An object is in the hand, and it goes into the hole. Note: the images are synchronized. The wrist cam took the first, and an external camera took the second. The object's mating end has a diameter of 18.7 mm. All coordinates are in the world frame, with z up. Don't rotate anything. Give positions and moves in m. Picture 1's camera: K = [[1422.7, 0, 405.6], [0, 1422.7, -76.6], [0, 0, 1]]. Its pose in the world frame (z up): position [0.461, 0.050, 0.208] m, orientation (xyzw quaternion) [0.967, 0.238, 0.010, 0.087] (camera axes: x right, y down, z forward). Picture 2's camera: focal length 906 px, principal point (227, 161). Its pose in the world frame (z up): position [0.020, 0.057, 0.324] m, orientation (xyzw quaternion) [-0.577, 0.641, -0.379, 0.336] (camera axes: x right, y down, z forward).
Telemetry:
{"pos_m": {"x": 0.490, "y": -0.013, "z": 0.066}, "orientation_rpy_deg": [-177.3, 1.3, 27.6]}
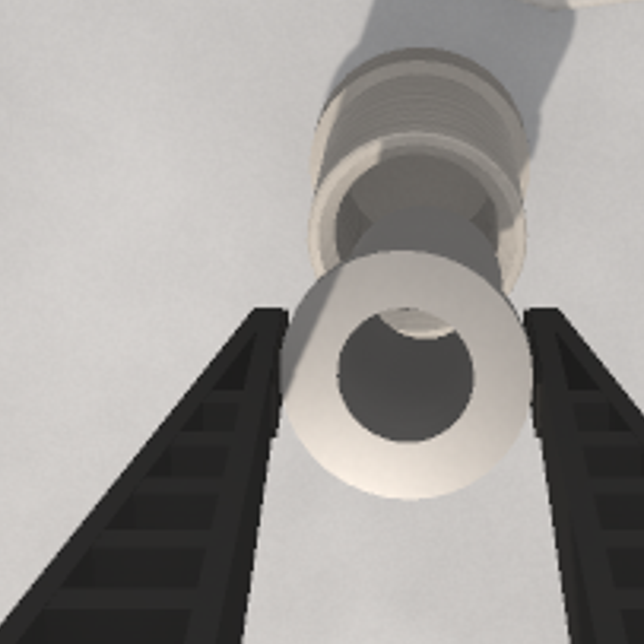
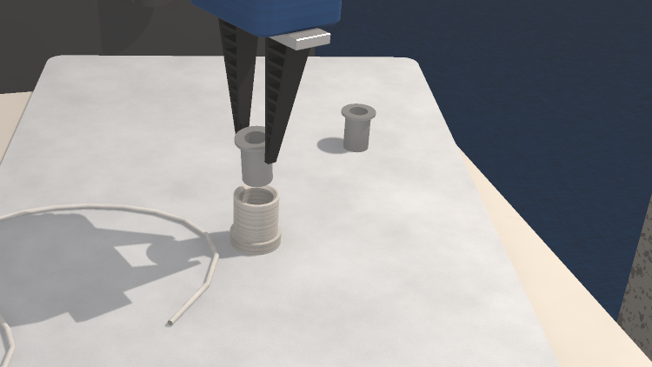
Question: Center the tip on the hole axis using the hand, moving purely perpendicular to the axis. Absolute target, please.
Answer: {"x": 0.489, "y": -0.012, "z": 0.066}

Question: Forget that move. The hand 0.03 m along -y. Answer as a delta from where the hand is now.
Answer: {"x": 0.000, "y": -0.030, "z": 0.000}
